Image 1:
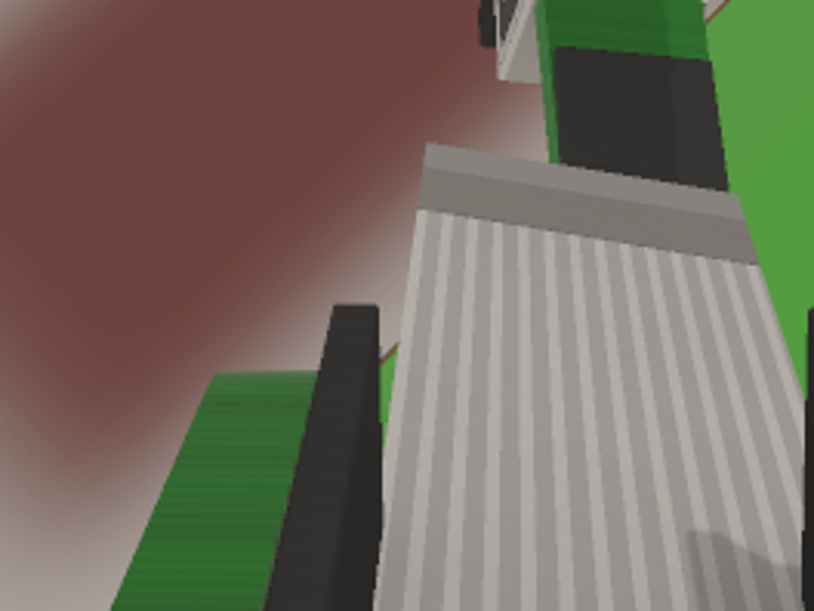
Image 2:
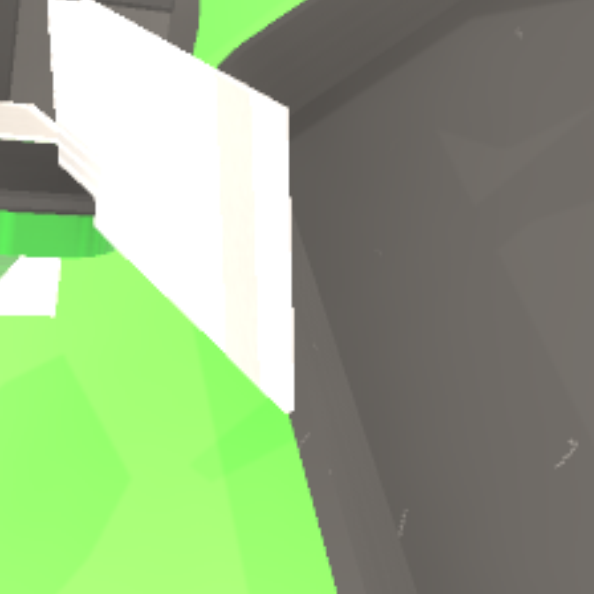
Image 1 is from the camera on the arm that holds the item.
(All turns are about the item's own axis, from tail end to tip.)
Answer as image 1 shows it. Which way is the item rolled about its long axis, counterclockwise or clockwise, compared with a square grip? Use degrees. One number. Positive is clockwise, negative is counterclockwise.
10
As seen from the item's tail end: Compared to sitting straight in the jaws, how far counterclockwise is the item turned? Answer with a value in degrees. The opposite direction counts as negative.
-10
